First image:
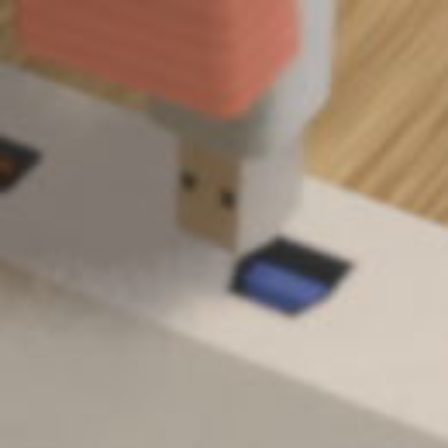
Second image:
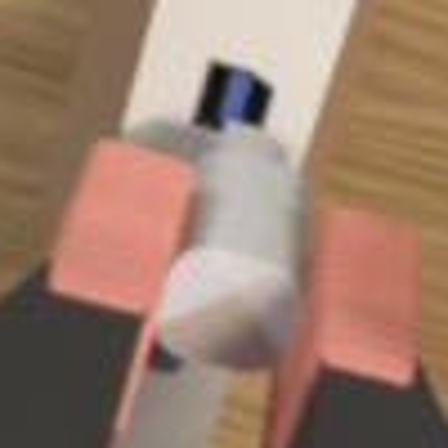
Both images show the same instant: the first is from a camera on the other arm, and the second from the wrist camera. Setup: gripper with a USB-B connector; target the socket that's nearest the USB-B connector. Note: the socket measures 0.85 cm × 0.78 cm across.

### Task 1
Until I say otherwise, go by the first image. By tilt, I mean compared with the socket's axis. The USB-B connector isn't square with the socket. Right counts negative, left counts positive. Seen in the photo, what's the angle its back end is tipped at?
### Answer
-3°
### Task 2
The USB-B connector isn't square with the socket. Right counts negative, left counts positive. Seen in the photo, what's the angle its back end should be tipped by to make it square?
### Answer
3°
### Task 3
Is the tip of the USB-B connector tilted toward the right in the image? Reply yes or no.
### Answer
no
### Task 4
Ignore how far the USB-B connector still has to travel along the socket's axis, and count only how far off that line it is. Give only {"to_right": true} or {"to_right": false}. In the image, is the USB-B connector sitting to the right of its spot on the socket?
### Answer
{"to_right": false}
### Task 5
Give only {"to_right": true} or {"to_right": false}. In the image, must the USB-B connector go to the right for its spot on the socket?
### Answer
{"to_right": true}
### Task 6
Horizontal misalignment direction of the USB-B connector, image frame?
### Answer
left
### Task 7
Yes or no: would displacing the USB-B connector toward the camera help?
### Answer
No
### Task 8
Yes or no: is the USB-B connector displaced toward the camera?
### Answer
Yes
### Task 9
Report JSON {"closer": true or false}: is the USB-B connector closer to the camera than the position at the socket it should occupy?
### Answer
{"closer": true}
